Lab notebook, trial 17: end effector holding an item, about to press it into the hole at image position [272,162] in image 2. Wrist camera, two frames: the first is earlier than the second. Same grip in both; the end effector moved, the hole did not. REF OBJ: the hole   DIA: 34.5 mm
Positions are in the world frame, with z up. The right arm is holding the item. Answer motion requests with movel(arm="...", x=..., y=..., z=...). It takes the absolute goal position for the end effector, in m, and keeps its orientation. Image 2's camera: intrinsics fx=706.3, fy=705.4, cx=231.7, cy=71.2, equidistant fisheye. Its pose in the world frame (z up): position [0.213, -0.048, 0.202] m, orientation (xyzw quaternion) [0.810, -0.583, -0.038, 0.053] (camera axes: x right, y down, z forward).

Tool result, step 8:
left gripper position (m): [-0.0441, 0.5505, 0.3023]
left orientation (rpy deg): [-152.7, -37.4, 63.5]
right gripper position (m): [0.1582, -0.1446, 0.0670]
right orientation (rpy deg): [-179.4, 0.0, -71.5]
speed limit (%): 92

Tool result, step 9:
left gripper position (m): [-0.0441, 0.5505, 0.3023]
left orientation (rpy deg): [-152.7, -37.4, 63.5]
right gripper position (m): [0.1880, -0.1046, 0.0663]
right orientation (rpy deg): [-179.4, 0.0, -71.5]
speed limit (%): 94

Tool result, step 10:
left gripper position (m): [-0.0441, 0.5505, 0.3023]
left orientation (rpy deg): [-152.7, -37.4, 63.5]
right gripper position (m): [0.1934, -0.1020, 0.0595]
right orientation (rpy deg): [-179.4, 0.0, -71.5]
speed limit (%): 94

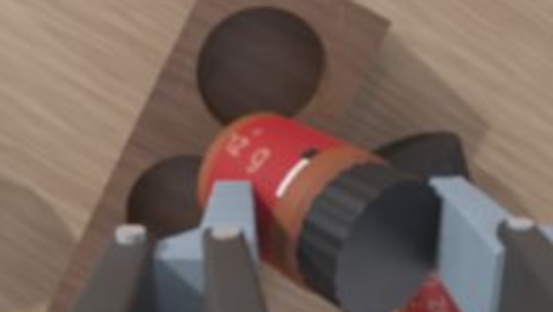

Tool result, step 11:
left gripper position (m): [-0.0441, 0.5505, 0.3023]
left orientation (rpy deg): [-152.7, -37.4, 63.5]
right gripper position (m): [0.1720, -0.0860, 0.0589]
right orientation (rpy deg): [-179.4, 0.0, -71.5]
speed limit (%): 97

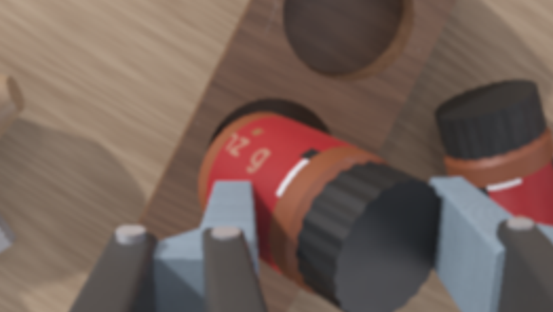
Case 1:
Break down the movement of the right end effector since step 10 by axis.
[-0.0214, 0.0160, -0.0006]
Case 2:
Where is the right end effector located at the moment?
[0.1720, -0.0860, 0.0589]
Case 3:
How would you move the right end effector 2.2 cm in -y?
movel(arm="right", x=0.1720, y=-0.1080, z=0.0589)
